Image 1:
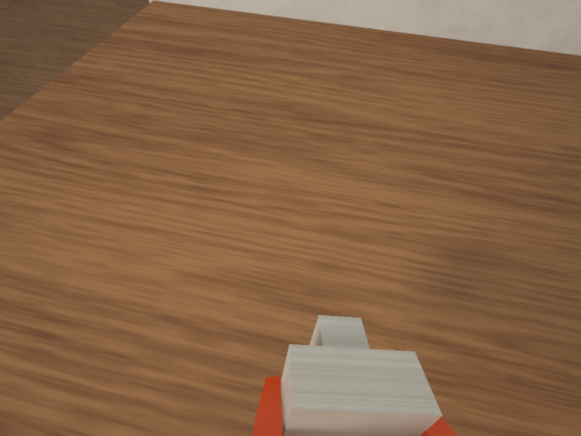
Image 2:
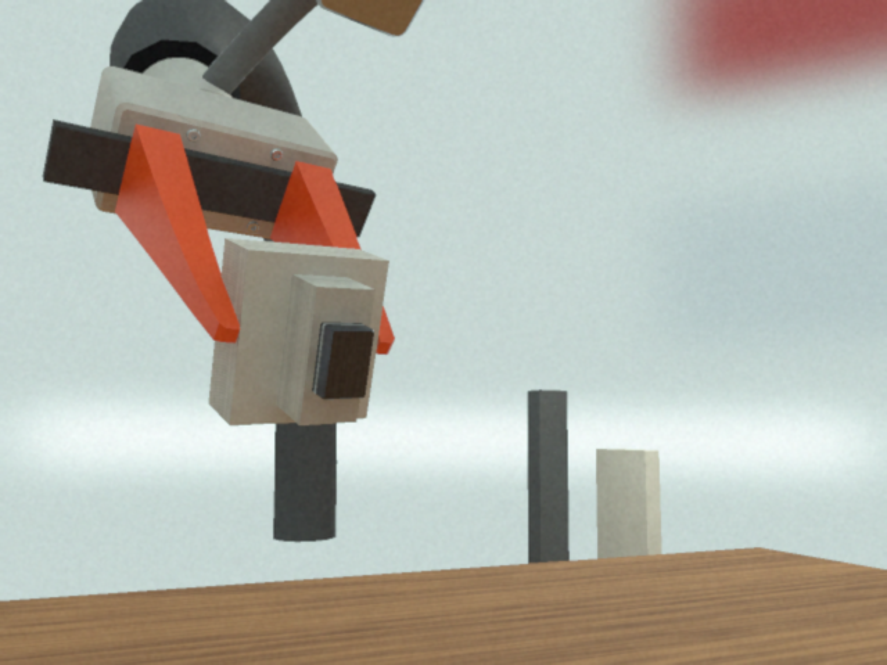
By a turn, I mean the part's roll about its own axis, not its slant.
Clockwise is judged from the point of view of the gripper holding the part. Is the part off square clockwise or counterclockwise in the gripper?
Clockwise
